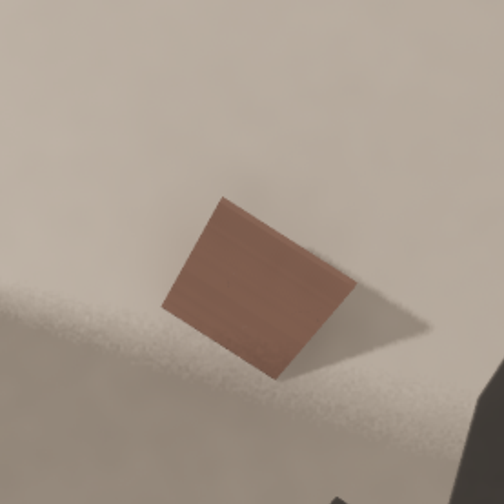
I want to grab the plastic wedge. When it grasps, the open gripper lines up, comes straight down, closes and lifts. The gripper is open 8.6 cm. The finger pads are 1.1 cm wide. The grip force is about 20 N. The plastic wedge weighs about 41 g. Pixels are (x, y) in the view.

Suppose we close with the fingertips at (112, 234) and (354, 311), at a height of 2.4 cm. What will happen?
It's held firmly, and lifts cleanly.
